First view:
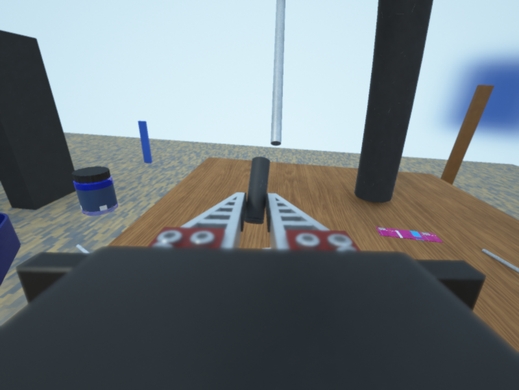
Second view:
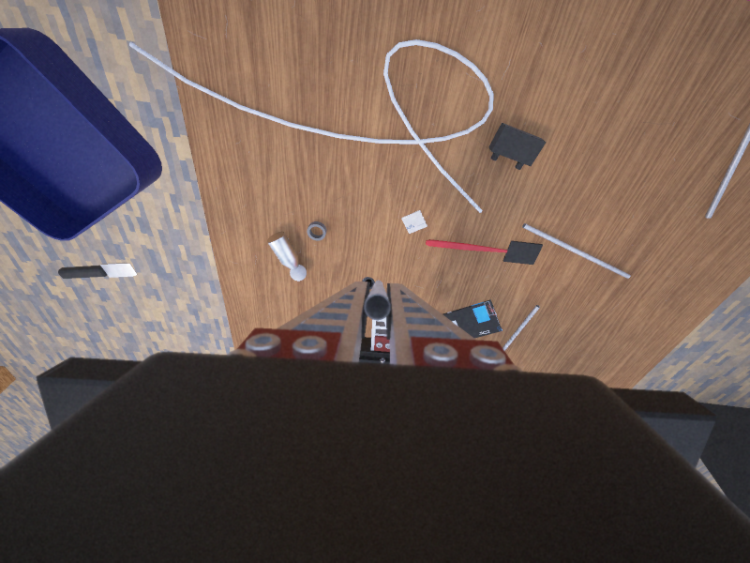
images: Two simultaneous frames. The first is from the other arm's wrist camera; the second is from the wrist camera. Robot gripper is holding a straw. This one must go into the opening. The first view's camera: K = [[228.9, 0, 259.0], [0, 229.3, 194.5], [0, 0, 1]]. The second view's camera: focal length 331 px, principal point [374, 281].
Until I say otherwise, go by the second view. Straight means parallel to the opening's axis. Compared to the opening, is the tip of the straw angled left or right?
Right.
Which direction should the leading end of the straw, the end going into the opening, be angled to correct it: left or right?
left
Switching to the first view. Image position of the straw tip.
[275, 143]
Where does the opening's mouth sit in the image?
[261, 160]
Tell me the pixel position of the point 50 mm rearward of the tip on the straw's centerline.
[278, 64]
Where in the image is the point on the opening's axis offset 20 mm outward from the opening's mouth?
[265, 125]
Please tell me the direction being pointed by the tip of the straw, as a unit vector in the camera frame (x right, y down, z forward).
[-0.05, 0.97, -0.23]
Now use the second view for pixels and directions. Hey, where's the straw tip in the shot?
[378, 284]
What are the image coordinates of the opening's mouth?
[368, 283]
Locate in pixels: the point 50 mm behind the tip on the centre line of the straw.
[378, 286]
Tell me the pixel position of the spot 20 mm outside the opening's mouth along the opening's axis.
[369, 284]
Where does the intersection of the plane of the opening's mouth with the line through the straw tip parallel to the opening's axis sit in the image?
[377, 283]
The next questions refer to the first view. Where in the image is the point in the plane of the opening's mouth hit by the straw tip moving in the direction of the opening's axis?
[274, 161]
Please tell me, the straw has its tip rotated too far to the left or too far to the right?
Too far to the right.
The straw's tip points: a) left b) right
b
